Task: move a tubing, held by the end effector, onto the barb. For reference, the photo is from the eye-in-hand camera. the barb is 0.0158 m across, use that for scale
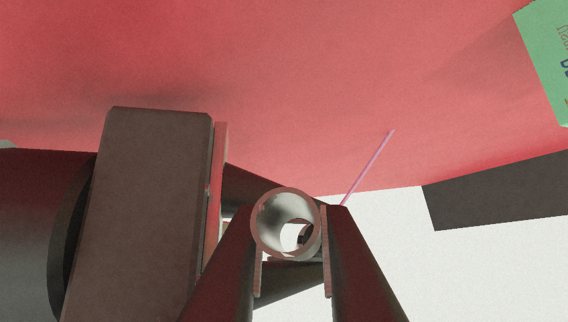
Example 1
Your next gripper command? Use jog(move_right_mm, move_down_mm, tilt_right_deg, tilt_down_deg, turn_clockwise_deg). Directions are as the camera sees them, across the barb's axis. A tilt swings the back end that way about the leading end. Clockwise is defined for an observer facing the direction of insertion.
jog(10.1, 0.4, 6, 0, 0)
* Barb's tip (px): [322, 238]
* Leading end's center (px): [298, 237]
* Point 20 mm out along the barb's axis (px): [327, 233]
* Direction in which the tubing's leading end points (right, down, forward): [0.12, 0.33, 0.94]
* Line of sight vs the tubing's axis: 7°

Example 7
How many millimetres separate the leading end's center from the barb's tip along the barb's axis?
Can't tell exactly from nearly end-on: roughly 0 to 6 mm. A side view would help.
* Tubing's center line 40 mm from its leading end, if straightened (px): [301, 225]
